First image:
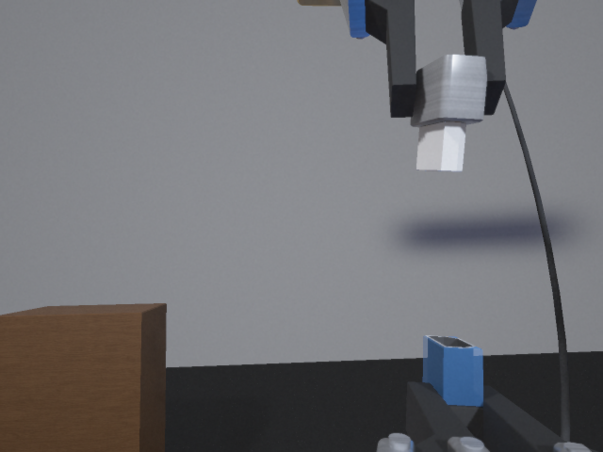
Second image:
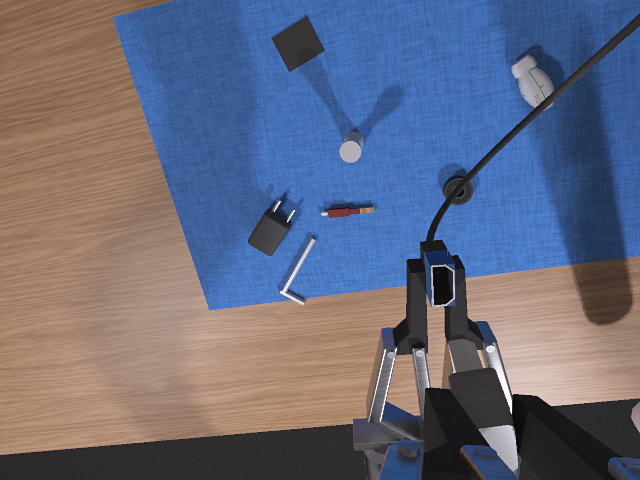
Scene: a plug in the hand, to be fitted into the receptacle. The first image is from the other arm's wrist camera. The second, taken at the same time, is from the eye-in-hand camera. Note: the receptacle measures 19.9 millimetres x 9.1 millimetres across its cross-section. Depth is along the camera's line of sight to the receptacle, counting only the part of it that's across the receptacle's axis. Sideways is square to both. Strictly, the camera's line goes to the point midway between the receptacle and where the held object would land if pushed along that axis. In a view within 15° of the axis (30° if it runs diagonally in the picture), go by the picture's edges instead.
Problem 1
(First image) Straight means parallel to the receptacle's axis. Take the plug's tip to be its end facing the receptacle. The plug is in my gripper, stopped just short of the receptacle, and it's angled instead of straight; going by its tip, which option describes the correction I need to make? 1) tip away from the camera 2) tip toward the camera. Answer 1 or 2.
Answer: 2
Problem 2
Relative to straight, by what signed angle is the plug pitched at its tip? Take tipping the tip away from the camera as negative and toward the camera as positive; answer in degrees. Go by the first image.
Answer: -13°
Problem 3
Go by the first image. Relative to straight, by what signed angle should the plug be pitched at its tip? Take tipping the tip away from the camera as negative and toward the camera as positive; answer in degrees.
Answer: +13°
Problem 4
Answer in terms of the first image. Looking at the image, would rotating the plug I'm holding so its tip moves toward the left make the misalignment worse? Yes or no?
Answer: Yes
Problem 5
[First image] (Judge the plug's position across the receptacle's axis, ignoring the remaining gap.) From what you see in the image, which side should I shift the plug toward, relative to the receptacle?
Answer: The right
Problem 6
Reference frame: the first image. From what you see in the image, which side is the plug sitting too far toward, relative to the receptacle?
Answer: The left
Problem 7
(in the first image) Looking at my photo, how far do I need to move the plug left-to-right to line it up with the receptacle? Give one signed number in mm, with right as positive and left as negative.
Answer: +4 mm
